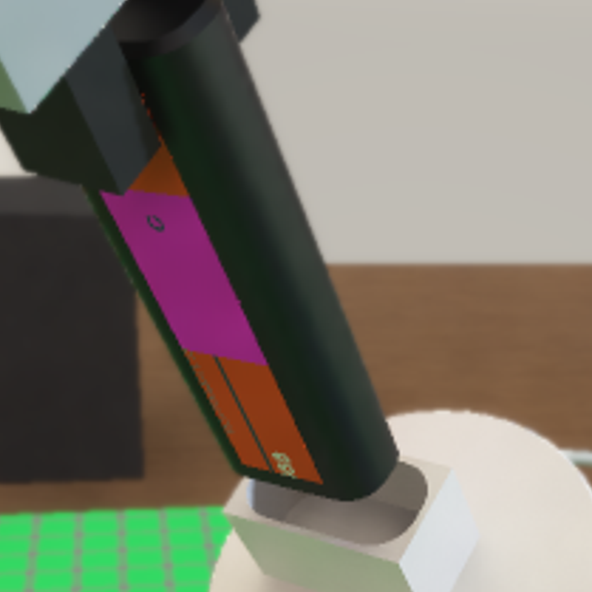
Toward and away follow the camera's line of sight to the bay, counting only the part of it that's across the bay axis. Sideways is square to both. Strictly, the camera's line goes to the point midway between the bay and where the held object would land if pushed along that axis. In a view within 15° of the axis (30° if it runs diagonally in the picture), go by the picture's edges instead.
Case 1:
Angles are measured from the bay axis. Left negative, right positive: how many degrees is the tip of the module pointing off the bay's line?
-3°
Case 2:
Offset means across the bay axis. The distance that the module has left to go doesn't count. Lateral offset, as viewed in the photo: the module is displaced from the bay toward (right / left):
Left
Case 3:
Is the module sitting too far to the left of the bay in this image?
Yes
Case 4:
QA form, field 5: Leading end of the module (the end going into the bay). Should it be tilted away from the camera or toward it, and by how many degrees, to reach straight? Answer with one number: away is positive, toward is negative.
5°
